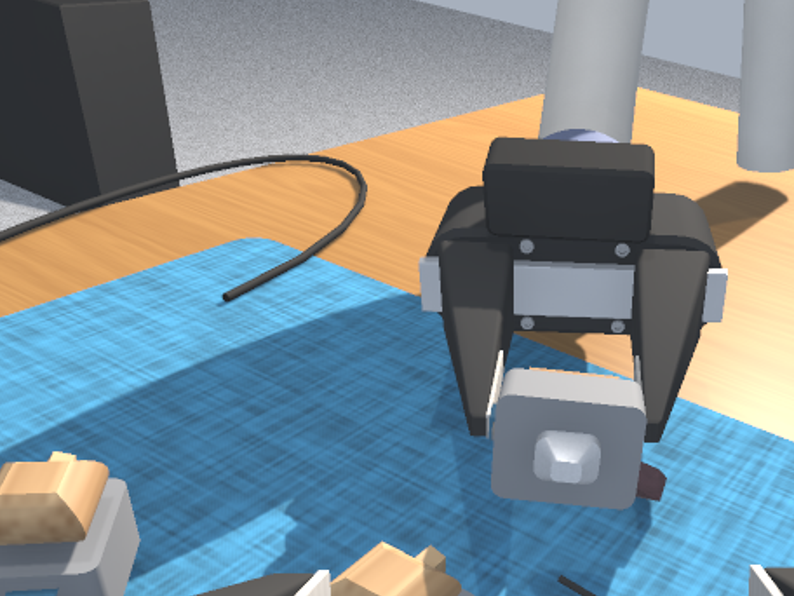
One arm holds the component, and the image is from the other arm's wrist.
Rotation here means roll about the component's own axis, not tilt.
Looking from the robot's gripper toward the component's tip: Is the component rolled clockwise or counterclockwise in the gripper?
Counterclockwise
